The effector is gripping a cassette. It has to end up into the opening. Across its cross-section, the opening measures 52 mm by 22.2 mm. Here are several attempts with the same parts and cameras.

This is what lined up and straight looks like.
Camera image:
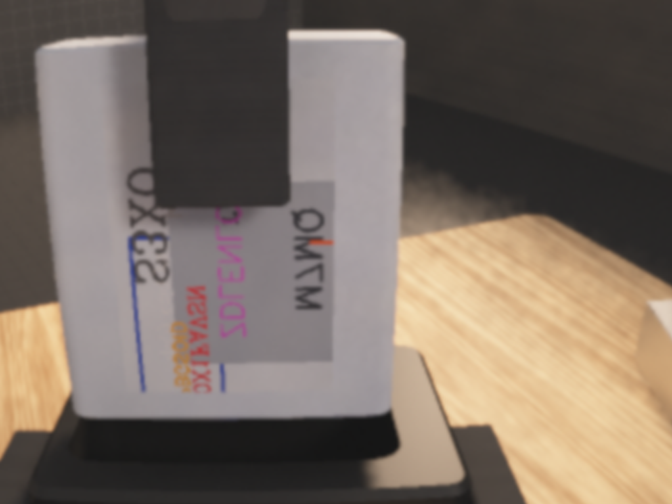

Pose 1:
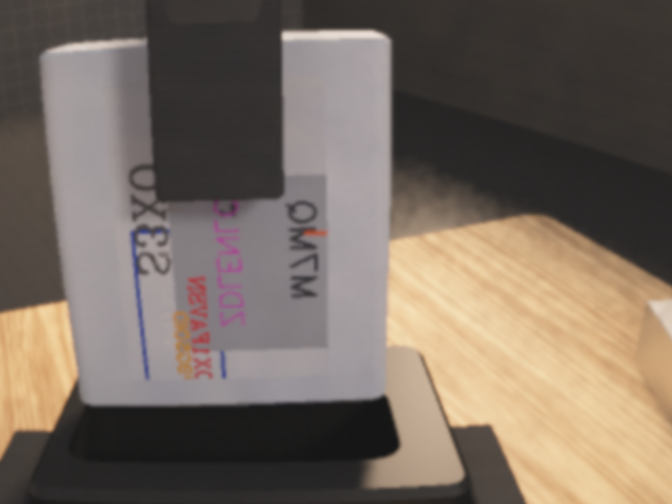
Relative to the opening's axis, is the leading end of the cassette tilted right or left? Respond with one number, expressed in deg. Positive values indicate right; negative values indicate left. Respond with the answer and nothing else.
1
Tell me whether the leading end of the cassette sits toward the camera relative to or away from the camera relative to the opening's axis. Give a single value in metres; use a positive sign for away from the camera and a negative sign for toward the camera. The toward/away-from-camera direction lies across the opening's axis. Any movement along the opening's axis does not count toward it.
0.005
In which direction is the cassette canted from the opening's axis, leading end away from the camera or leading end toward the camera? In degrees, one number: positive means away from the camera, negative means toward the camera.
0
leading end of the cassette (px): (233, 377)

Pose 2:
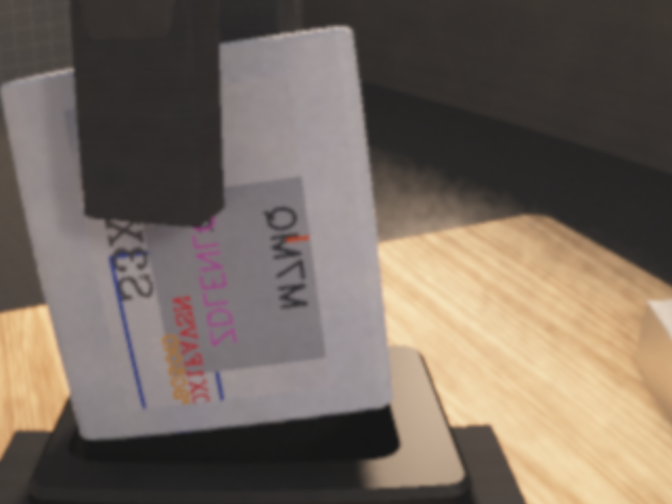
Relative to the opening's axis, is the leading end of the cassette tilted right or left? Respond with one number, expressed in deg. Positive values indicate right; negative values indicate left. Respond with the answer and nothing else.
7
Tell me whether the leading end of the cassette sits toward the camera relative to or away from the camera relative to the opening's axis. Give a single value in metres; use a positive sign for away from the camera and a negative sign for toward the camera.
0.000
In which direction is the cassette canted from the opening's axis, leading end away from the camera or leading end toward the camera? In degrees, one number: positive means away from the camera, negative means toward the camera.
-3
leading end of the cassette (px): (236, 399)

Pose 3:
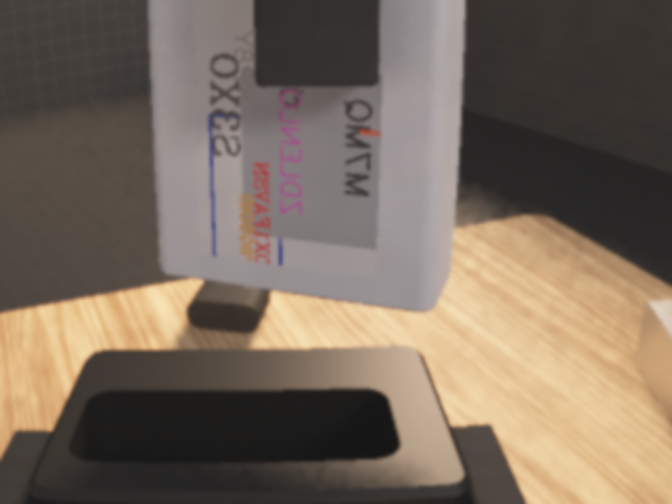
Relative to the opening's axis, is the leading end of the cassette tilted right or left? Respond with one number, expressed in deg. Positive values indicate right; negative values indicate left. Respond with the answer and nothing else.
-1
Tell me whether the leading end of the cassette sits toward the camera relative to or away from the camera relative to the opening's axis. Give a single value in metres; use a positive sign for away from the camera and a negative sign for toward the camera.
0.017
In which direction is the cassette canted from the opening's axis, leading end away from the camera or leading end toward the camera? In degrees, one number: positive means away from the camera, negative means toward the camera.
1
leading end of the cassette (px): (304, 274)
